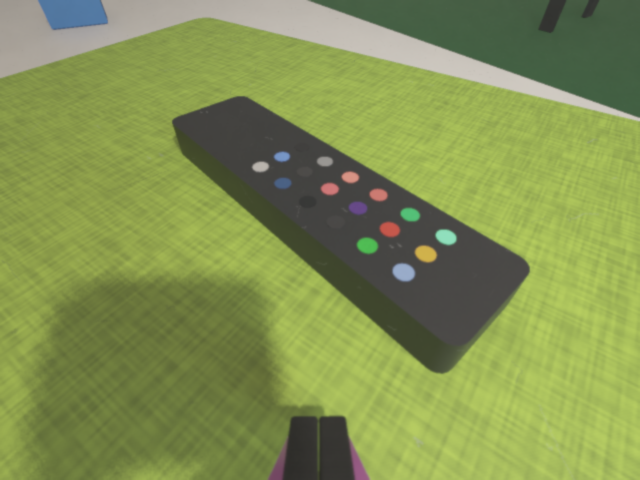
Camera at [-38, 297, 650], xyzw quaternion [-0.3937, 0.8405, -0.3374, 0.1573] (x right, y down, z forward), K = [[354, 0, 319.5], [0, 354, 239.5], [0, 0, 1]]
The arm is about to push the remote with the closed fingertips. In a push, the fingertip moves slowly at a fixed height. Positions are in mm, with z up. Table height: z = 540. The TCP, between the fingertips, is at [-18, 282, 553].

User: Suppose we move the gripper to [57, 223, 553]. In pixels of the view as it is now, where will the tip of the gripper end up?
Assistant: [310, 193]

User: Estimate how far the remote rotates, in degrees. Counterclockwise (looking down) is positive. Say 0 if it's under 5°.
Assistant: 12
